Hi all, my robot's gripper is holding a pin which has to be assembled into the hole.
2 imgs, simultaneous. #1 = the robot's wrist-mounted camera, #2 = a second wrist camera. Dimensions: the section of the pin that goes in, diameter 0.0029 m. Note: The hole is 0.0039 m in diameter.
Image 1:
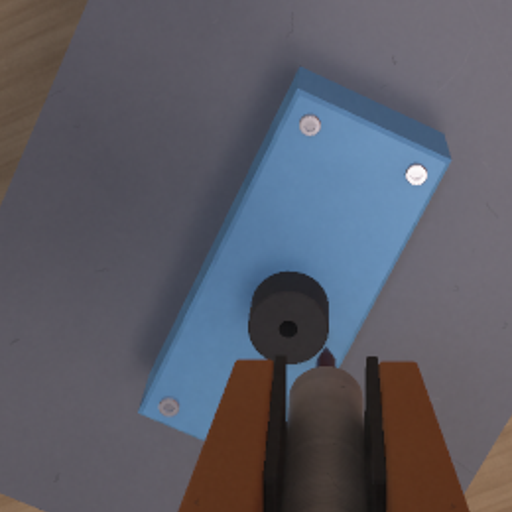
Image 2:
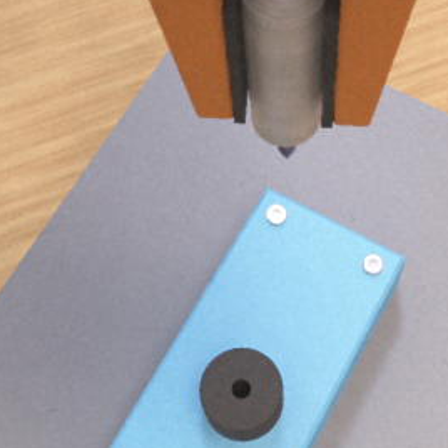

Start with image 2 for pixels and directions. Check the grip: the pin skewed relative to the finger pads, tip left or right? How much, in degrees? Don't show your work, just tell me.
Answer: 0°
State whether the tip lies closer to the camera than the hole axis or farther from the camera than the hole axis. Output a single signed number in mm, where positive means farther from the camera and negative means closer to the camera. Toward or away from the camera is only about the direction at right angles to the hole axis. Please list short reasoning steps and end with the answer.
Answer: Image 2: tip at (286, 157), hole at (241, 389)
Image 1: tip at (326, 348), hole at (288, 329)
Let g be the gap along the axis, d the offset away from image 2's camera, and s the offset to the right in image 2
s ≈ 11.9 mm
In image 2 it looks 33.5 mm out along the axis: 0.21 g + 0.97 d - 0.13 s = 33.5
In image 1 it looks 2.4 mm out along the axis: 0.45 g - 0.87 d - 0.21 s = 2.4
Solving: g = 56.9 mm, d = 23.8 mm
So: 23.8
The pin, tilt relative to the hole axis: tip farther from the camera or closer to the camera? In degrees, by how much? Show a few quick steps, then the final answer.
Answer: If it were straight, the pin would be seen about 24° from end-on
It's seen about 24° from end-on
Its tail end leans 24 - 24 = 0°
So: 0°
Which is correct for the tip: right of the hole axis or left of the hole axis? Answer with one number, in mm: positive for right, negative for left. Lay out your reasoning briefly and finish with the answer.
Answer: Tip at (286, 157), hole at (241, 389)
Gap along the axis ≈ 56.8 mm
Pushed straight in, it lands at (288, 269)
Its miss has a component of 58.6 px right
Scale that way ≈ 4.91 px/mm
Offset = 58.6 / 4.91 = 11.9 mm
So: 11.9
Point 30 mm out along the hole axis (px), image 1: (282, 403)
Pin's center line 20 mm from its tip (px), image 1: (325, 415)
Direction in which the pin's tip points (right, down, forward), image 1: [0.01, -0.30, 0.95]
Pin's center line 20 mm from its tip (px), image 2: (285, 101)
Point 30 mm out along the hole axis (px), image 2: (233, 351)
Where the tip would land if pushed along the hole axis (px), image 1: (327, 215)
